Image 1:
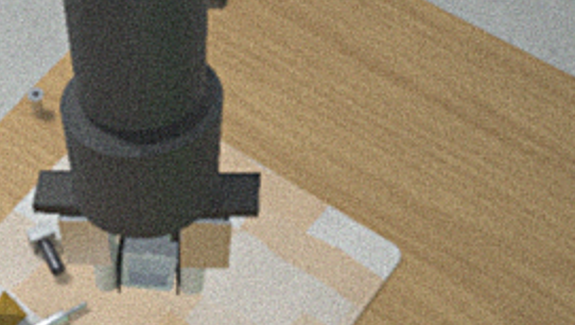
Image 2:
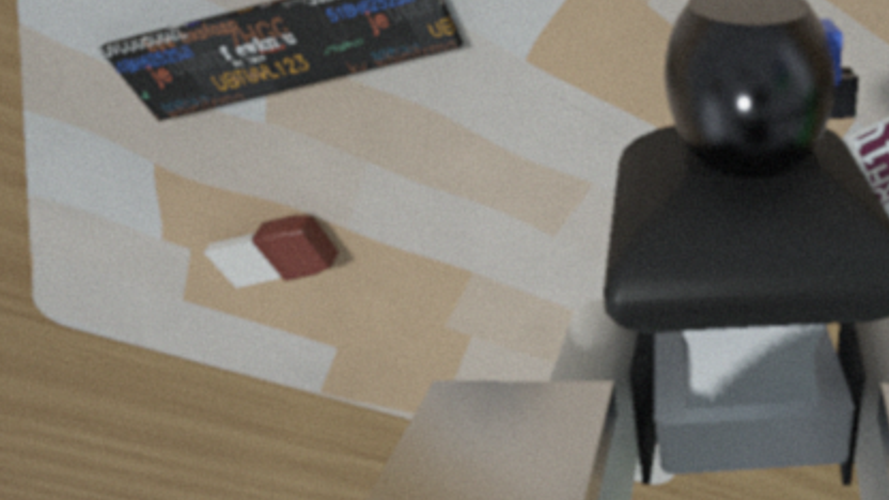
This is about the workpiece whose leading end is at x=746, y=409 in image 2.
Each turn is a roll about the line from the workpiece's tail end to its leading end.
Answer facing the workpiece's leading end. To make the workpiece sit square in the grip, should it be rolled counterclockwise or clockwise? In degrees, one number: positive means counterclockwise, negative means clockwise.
5.9

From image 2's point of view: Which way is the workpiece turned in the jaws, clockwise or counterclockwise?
Counterclockwise
